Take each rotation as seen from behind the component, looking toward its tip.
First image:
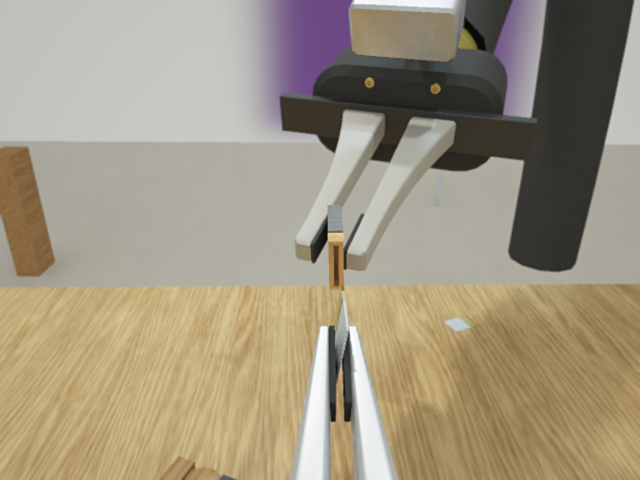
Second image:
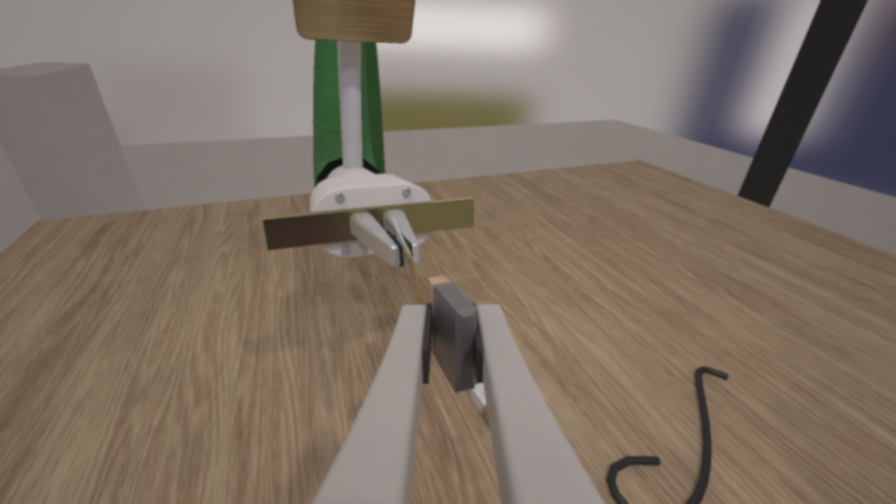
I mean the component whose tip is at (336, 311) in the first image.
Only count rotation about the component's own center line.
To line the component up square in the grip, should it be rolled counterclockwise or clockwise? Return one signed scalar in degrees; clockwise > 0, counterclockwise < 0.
-10
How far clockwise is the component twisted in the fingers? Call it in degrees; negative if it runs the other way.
10
